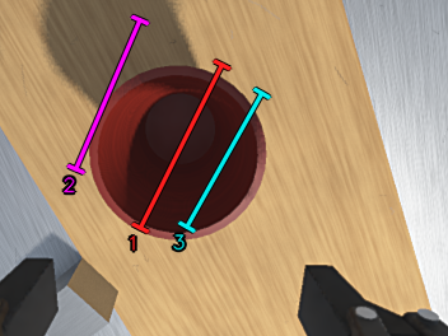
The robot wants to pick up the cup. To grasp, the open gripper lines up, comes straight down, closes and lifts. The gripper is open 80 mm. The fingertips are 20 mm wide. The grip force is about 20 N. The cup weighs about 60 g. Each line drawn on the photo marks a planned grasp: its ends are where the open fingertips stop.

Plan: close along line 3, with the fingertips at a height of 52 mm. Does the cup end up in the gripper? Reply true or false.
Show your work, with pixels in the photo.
Open fingertips: [186, 226] and [261, 93]
Way in: clear.
The fingers overlap it by 38 mm from their tips.
Width at the pads: 67 mm
Once gripped, the pads press on it about 20° from head-on.
Weight: about 60 g
Center of mass: [179, 140], 26 mm horizontally from the middle of where it's gripped
The pads can hold that.
Answer: true
